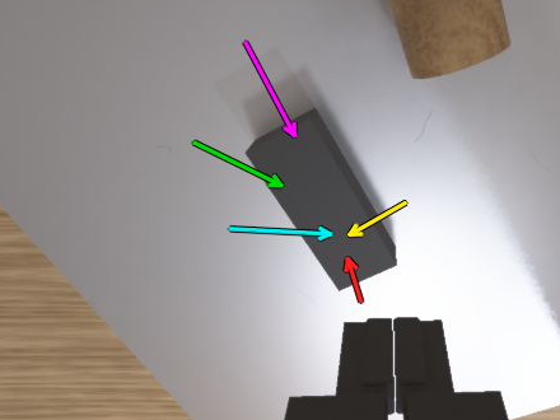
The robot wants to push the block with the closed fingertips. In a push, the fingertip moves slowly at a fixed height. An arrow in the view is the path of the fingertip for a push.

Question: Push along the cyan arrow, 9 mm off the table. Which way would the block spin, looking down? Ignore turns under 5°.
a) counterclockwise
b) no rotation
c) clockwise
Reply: a
